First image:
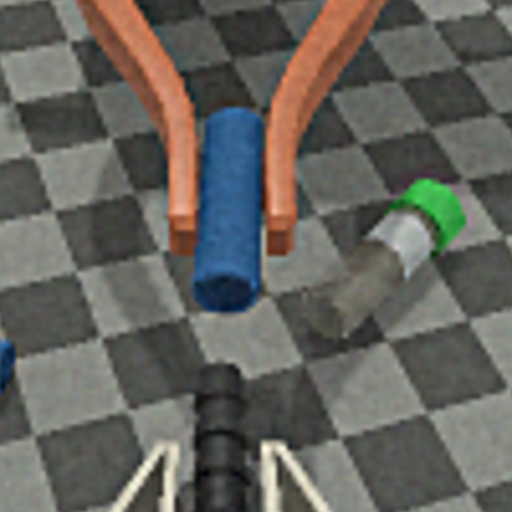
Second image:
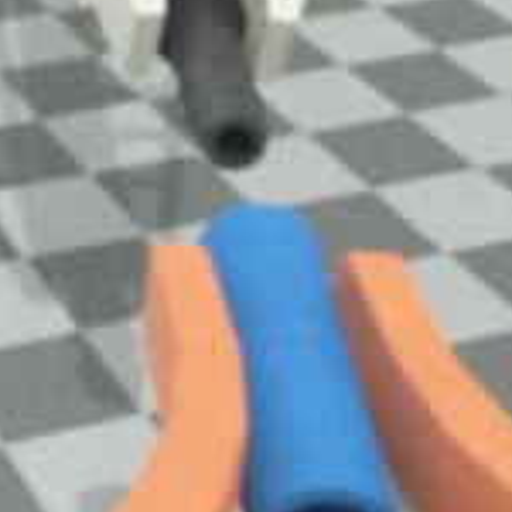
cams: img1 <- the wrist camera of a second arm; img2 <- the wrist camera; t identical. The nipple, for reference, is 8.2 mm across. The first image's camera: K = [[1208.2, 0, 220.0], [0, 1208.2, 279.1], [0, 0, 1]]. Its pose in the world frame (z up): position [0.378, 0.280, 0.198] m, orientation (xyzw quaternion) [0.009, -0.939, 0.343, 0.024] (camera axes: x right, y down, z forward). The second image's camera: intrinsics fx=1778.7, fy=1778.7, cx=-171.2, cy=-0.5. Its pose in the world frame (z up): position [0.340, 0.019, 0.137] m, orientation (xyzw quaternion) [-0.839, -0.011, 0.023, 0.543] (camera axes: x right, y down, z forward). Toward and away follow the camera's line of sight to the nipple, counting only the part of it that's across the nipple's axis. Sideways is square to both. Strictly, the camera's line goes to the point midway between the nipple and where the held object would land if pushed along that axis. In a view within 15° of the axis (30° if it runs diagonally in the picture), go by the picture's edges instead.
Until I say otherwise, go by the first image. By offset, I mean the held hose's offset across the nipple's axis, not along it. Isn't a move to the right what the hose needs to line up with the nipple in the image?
No
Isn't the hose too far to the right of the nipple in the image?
Yes
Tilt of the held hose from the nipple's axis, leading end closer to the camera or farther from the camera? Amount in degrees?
1.1° farther
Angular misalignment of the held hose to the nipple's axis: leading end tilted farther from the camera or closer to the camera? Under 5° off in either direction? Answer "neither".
neither
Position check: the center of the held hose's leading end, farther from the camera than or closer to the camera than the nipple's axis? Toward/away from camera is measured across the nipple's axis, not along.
Farther
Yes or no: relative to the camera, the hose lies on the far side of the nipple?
Yes
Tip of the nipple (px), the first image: (220, 374)
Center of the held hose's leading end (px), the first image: (225, 294)
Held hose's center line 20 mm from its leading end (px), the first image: (230, 204)
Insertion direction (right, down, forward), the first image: [0.00, 0.75, -0.66]
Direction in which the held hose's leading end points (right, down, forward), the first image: [-0.05, 0.76, -0.65]
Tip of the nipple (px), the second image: (235, 143)
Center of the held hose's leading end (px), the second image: (255, 253)
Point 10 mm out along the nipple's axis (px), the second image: (252, 198)
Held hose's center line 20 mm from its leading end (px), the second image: (287, 388)
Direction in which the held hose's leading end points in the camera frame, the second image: [0.09, -0.41, 0.91]
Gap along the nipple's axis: 17 mm
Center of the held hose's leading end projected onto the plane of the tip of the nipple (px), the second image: (225, 156)
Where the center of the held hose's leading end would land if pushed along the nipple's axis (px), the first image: (225, 380)
